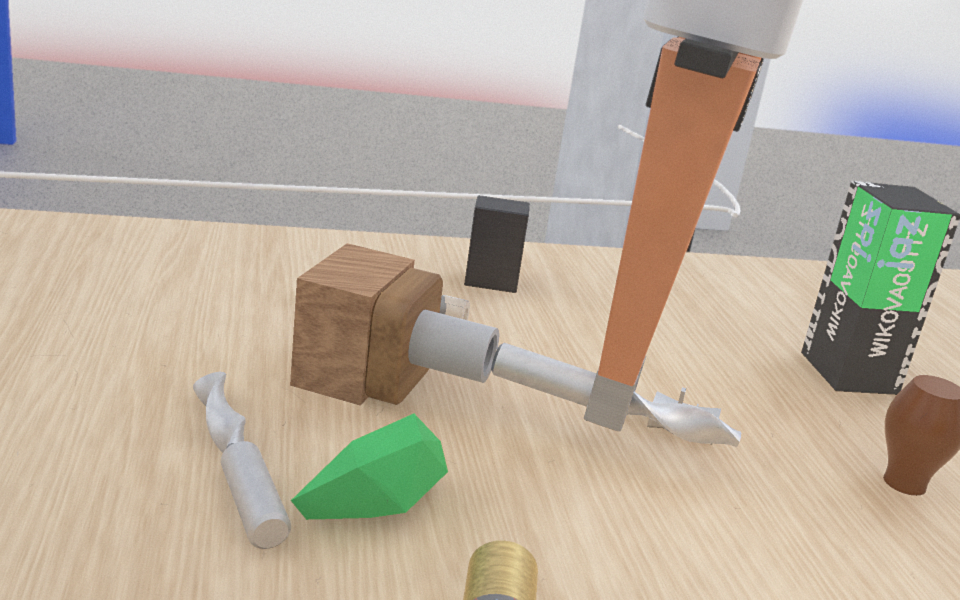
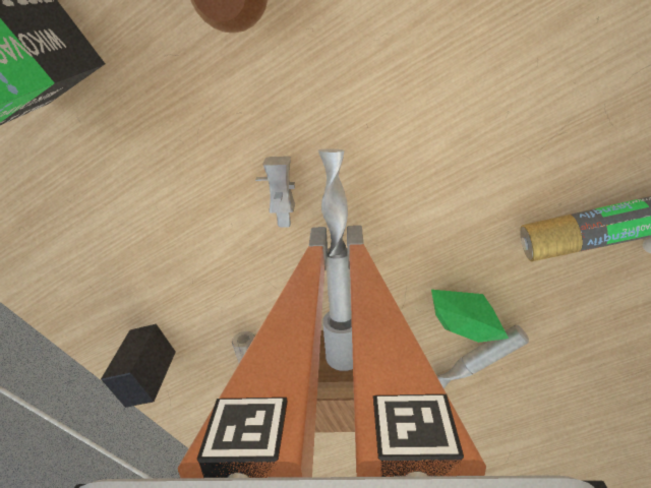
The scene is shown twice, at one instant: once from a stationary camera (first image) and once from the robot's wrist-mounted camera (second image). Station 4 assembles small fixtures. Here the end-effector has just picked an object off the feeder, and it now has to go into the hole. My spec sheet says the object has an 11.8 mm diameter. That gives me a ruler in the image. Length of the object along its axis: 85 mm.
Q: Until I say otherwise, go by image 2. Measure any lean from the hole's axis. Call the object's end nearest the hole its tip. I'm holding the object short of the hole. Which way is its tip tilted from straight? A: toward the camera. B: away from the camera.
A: A
